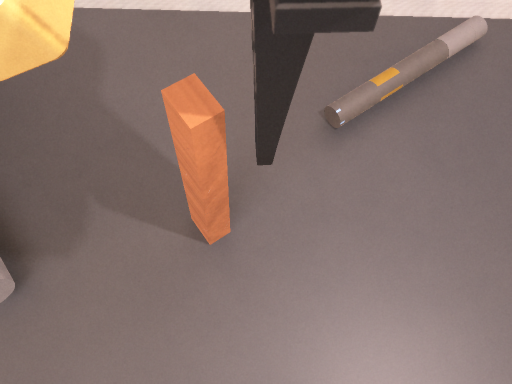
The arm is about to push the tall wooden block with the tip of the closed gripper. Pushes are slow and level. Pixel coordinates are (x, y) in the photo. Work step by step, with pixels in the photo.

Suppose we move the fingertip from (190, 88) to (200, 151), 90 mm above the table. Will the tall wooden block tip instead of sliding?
Center of mass: (203, 178)
The push is 90 mm up, and the edge of the base is 12 mm past the center of mass.
Tipping takes table friction over about 0.1, and most tables have more.
Answer: Yes.
